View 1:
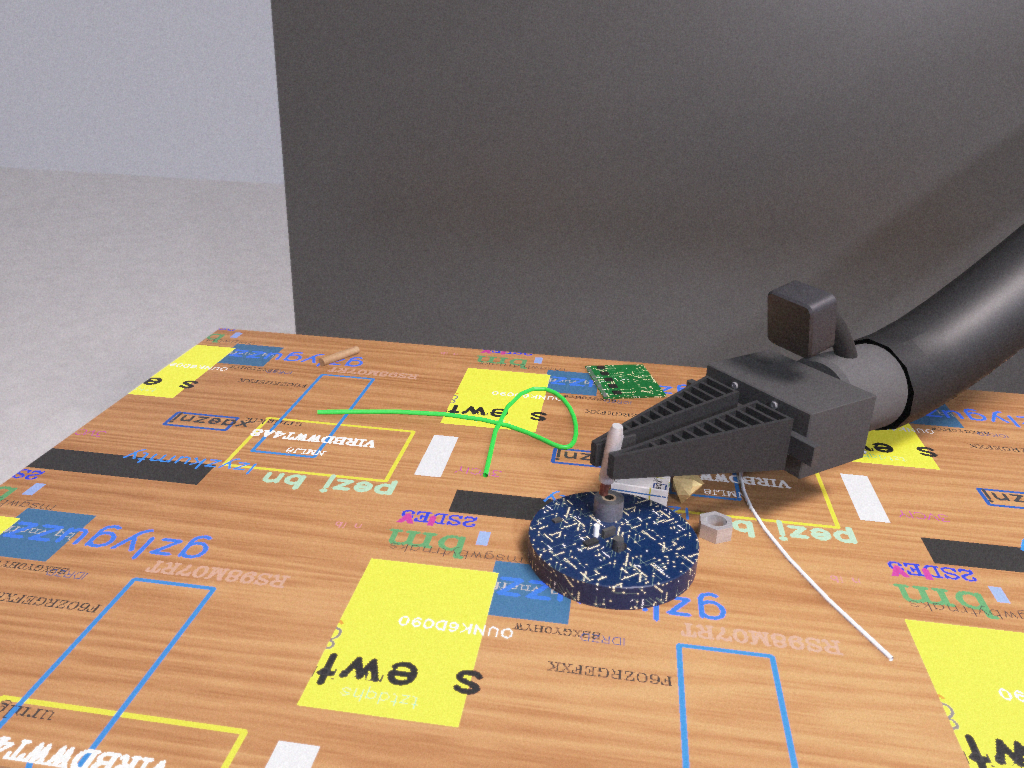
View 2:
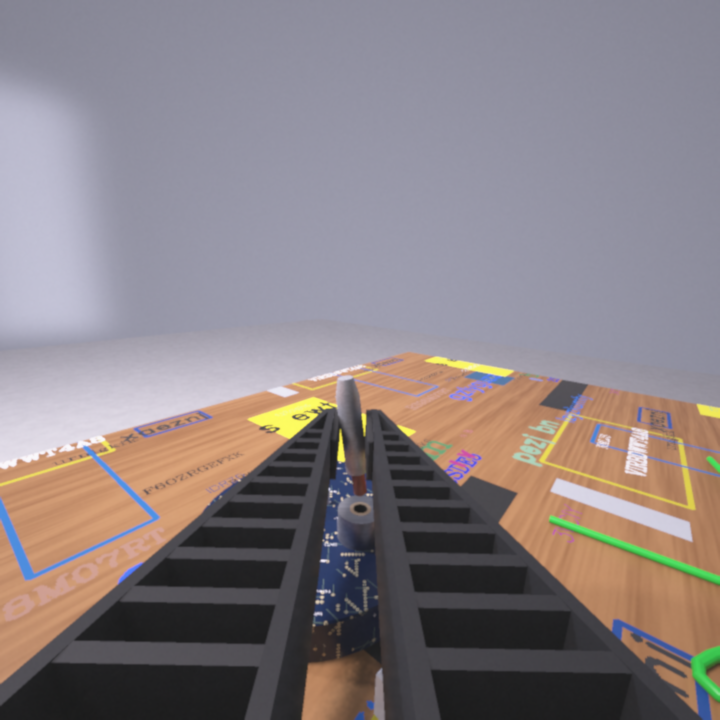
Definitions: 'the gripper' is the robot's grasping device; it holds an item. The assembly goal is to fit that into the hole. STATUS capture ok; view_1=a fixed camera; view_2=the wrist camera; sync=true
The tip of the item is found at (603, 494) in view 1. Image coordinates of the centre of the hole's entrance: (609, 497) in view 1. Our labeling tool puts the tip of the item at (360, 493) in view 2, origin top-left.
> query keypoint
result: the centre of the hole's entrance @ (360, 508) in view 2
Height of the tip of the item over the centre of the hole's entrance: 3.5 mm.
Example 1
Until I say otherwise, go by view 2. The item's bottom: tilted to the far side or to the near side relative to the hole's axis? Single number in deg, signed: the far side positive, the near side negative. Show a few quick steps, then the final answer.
If it were straight, the item would be seen about 56° from end-on
It's seen about 56° from end-on
Its top leans 56 - 56 = 0°
=> 0
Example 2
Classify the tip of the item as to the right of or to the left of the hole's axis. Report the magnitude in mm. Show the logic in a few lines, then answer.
Bottom at (360, 493), hole at (360, 508)
Gap along the axis ≈ 3.5 mm
Pushed straight in, it lands at (360, 501)
Its miss has a component of 0.4 px left
Scale that way ≈ 2.46 px/mm
Offset = 0.4 / 2.46 = 0.2 mm
=> 0.2 mm left
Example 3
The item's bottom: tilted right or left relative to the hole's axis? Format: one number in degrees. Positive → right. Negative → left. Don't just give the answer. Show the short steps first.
Bottom at (360, 493)
30 mm back along its center line: (351, 426)
If it were straight, that would be at (363, 425)
The difference has a component of 11.5 px left
At about 2.55 px/mm, that's 11.5 / 2.55 = 4.5 mm
Its top leans asin(4.5 / 30) = 9° that way, so its bottom points right
=> 9
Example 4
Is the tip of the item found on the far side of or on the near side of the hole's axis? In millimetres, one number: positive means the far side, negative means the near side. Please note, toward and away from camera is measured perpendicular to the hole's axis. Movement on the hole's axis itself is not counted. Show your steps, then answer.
View 2: bottom at (360, 493), hole at (360, 508)
View 1: bottom at (603, 494), hole at (609, 497)
Let g be the gap along the axis, d the offset away from view 2's camera, and s the offset to the right in view 2
s ≈ -0.2 mm
In view 2 it looks 5.7 mm out along the axis: 0.81 g + 0.59 d = 5.7
In view 1 it looks 1.4 mm out along the axis: 0.86 g - 0.31 d + 0.4 s = 1.4
Solving: g = 3.5 mm, d = 4.9 mm
=> 4.9
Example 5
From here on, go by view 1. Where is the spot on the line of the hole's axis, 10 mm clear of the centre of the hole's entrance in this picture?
(610, 483)
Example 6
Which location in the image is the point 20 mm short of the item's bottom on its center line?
(608, 467)
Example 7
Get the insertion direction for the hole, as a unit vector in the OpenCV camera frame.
[-0.03, 0.92, 0.40]
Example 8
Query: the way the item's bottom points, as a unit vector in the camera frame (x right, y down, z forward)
[-0.11, 0.85, 0.51]
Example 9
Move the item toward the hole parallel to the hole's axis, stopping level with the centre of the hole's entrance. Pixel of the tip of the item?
(602, 499)
